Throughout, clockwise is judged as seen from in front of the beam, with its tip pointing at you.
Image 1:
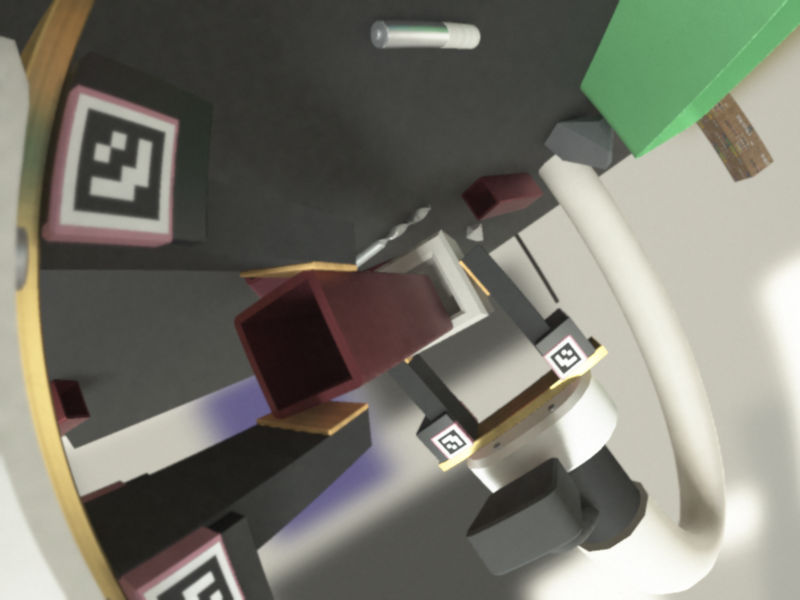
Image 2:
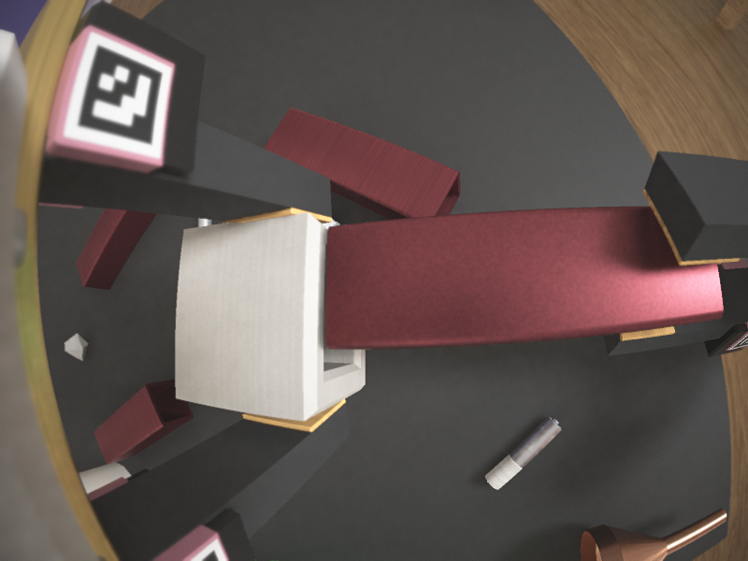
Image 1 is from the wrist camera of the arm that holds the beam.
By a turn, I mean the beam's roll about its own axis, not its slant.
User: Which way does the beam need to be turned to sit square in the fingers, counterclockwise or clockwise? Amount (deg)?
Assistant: Counterclockwise, 23 degrees

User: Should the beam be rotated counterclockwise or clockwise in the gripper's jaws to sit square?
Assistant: Counterclockwise
